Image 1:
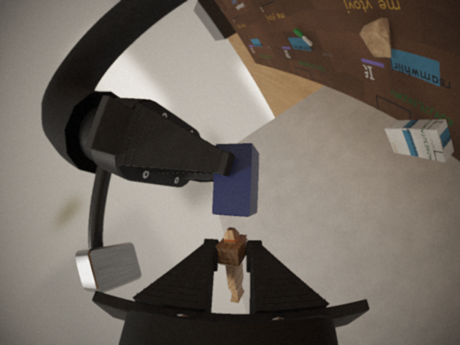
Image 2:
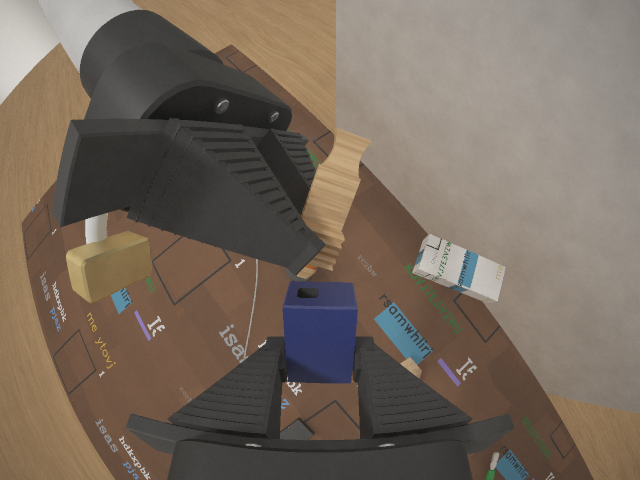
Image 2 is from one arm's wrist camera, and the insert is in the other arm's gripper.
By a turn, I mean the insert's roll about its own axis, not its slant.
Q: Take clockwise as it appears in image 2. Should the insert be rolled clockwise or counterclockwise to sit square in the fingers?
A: Clockwise
